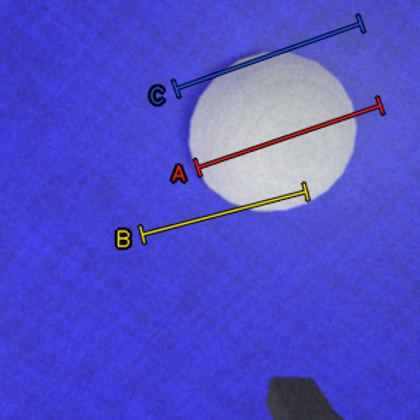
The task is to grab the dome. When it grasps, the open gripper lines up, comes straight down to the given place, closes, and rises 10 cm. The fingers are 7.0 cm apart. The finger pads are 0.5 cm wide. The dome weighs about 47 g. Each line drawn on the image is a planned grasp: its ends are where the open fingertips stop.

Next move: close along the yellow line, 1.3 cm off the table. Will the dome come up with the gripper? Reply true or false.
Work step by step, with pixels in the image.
Open fingertips: (142, 234) and (305, 191)
Way in: a finger hits the dome at (318, 192).
Answer: false
